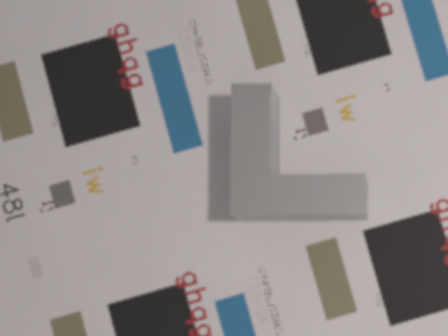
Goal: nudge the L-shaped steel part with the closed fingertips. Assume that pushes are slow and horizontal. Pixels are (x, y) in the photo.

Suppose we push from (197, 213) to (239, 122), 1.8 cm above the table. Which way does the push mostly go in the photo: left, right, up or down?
up

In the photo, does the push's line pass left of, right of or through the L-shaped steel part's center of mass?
Left of it

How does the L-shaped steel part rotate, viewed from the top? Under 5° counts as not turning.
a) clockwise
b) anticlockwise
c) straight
a
